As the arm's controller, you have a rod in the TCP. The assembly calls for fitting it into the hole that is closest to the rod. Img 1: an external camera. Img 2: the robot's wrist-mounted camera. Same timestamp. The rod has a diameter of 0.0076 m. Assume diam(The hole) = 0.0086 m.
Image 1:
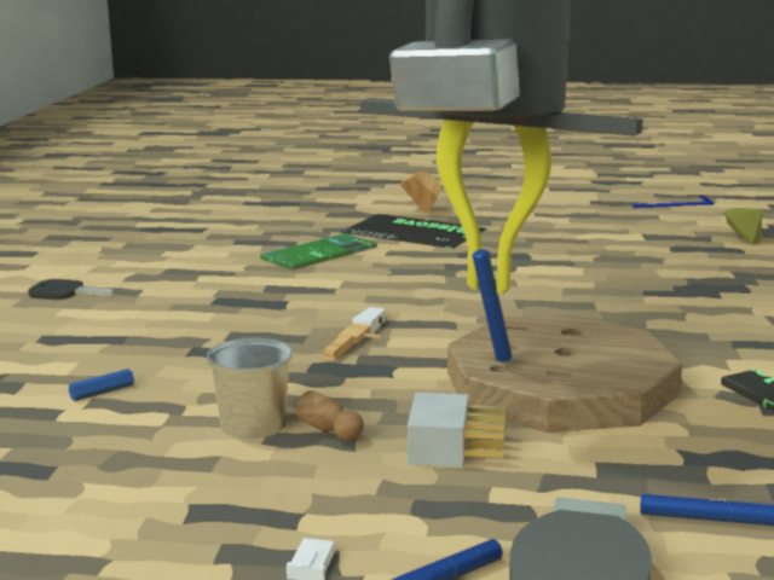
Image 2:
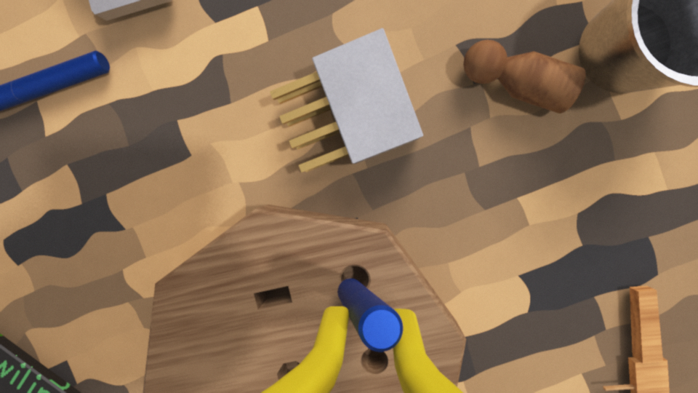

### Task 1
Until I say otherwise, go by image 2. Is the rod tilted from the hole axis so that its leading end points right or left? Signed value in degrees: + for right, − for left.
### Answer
-7

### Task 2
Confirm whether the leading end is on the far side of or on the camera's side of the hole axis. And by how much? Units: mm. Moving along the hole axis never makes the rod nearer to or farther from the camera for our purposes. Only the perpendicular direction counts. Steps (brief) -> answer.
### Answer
Image 2: leading end at (350, 291), hole at (354, 280)
Image 1: leading end at (504, 358), hole at (499, 368)
Let g be the gap along the axis, d the offset away from image 2's camera, and s the offset to the right in image 2
s ≈ -0.8 mm
In image 2 it looks 3.5 mm out along the axis: 0.28 g + 0.96 d + 0.01 s = 3.5
In image 1 it looks 4.3 mm out along the axis: 0.93 g + 0.32 d + 0.2 s = 4.3
Solving: g = 3.9 mm, d = 2.5 mm
Answer: Far side, 2.5 mm

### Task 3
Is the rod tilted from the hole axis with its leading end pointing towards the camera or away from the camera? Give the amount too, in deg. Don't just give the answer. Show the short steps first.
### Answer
Leading end at (350, 291)
50 mm back along its center line: (378, 325)
If it were straight, that would be at (332, 381)
The difference has a component of 59.5 px towards the camera
At about 5.55 px/mm, that's 59.5 / 5.55 = 10.7 mm
Its tail end leans asin(10.7 / 50) = 12° that way, so its leading end points away from the camera
Answer: Away, 12°

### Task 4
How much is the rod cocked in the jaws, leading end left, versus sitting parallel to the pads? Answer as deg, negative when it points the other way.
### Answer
9
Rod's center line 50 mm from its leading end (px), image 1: (481, 258)
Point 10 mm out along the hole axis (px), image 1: (500, 347)
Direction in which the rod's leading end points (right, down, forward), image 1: [0.24, 0.89, 0.40]
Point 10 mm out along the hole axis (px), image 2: (353, 290)
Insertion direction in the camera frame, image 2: [0.08, -0.08, 0.99]
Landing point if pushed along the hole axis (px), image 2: (350, 287)
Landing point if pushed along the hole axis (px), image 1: (504, 367)

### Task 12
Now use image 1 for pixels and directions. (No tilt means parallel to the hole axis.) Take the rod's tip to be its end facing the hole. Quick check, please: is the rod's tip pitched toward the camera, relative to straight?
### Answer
No
